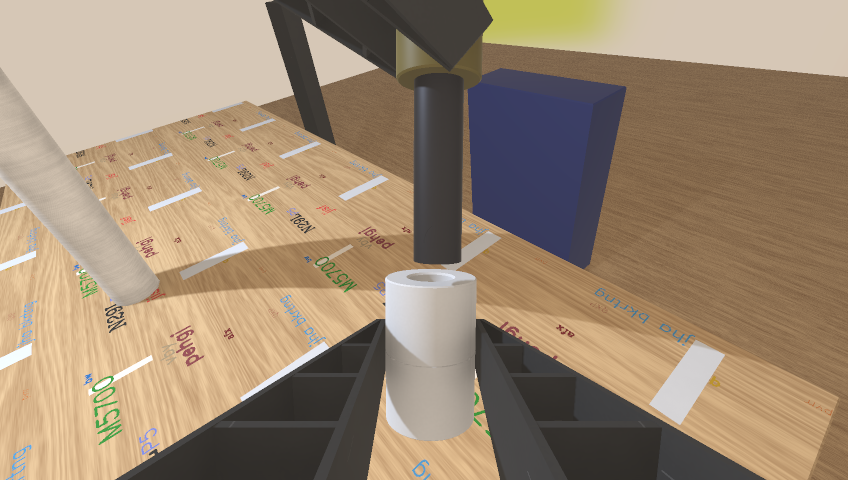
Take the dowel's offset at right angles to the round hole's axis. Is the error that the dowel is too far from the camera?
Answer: No
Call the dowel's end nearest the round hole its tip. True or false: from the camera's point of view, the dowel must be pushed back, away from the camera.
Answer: True
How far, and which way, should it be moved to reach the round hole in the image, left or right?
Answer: 1.8 mm left
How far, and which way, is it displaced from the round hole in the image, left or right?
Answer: 1.8 mm right
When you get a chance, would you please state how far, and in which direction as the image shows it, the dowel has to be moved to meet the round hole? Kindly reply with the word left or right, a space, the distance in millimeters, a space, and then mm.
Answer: left 1.8 mm
